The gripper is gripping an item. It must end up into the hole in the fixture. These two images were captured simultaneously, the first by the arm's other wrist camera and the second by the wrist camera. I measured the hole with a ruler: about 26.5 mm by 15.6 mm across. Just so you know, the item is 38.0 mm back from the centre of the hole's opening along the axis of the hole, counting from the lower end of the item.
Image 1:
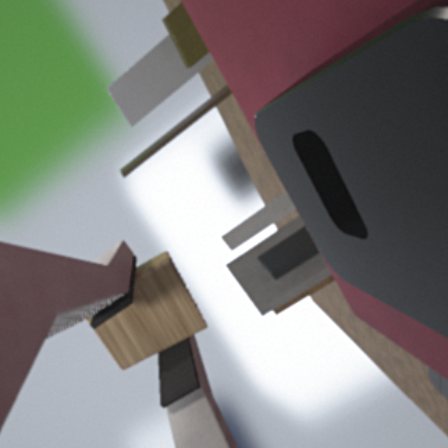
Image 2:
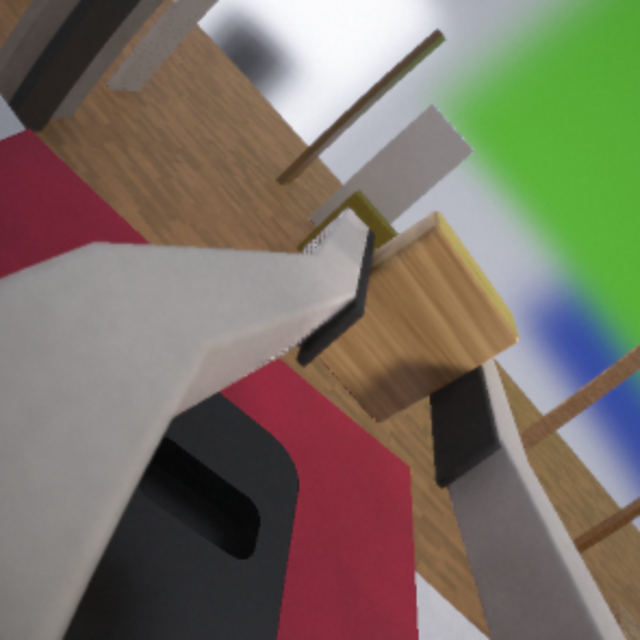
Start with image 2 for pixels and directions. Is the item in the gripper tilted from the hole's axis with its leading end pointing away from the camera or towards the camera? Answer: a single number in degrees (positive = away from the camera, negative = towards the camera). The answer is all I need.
-0.7
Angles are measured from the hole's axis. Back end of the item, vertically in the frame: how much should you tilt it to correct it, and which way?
6.7°, up
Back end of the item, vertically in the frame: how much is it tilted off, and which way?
6.7°, down
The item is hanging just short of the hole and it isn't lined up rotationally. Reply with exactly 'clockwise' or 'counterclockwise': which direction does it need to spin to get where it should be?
counterclockwise
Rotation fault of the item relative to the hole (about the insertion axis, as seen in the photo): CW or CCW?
CW
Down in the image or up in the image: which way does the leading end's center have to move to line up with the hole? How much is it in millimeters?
2.4 mm down
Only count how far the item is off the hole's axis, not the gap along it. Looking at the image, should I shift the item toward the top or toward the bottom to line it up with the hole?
Shift it toward the bottom of the image.
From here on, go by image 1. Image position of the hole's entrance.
[328, 186]
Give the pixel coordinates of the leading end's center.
[188, 288]
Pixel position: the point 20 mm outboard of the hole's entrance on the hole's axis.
[248, 240]
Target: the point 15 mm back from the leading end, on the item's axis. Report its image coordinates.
[135, 316]
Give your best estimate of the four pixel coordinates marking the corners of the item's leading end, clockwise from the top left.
[167, 250], [201, 313], [208, 327], [171, 259]
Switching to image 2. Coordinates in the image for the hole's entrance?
[201, 497]
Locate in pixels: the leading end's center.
[340, 363]
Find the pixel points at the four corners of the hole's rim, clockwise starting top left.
[155, 426], [263, 507], [251, 568], [128, 483]
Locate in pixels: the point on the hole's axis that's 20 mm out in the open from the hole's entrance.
[271, 440]
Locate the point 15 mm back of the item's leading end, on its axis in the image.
[422, 311]
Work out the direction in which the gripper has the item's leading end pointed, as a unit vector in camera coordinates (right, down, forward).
[-0.81, 0.52, 0.29]
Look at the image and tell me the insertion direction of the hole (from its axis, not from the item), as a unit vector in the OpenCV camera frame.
[-0.74, 0.61, 0.30]
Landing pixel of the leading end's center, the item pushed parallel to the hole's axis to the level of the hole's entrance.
[194, 486]
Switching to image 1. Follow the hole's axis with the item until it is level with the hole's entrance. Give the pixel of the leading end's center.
[329, 194]
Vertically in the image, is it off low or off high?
Low
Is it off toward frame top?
No
